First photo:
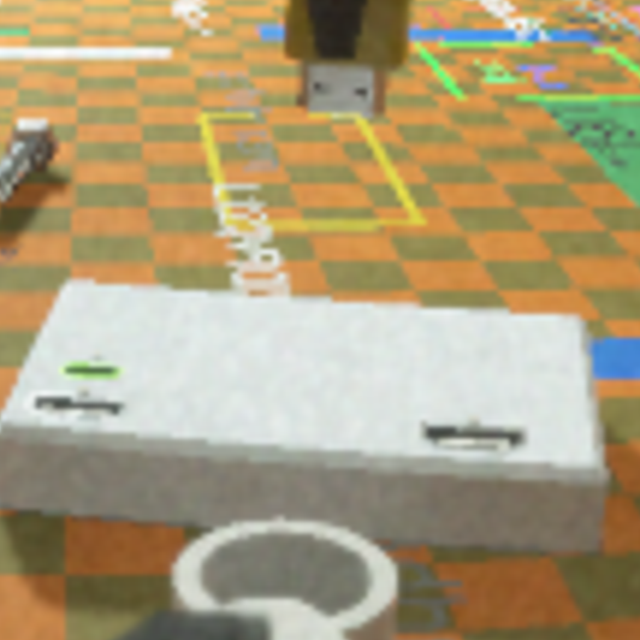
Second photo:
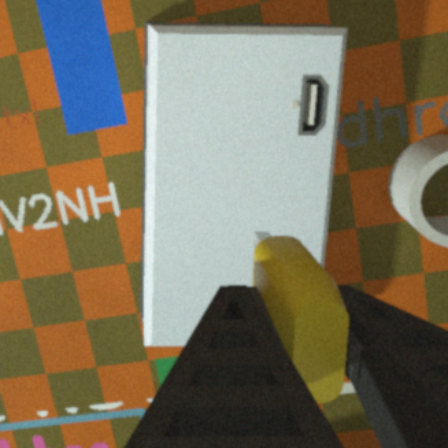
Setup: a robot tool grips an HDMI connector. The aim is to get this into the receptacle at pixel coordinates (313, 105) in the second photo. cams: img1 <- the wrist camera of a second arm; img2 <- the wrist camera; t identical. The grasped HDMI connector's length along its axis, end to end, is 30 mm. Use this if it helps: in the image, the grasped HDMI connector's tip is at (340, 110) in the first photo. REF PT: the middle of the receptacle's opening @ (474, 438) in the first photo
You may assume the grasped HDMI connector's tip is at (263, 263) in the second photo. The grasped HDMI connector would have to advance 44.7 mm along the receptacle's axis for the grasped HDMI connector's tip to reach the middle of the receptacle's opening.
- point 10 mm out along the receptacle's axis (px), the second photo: (327, 112)

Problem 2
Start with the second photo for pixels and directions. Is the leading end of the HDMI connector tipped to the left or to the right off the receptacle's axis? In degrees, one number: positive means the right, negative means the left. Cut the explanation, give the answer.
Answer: -1
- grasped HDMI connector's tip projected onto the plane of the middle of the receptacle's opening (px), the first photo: (330, 354)
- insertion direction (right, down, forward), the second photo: [-0.01, -0.22, 0.98]
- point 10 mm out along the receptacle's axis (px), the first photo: (478, 383)

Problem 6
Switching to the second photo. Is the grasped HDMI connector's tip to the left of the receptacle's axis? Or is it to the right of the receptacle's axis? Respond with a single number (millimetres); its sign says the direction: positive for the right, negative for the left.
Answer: -24.0

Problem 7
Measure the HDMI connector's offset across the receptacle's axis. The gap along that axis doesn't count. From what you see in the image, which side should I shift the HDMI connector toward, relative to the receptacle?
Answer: The right

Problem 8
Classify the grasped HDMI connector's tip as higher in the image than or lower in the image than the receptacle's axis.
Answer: lower

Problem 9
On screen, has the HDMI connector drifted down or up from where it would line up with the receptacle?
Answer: Down

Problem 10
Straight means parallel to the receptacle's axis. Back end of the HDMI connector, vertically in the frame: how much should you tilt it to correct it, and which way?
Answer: 2°, down
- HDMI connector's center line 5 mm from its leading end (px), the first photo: (343, 81)
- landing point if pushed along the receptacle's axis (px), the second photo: (223, 190)
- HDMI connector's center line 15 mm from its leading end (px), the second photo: (287, 301)
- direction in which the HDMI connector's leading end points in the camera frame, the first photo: [-0.10, 0.92, 0.39]

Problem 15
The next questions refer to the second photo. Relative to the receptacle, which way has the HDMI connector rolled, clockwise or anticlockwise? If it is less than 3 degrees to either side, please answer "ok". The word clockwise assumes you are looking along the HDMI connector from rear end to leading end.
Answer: ok
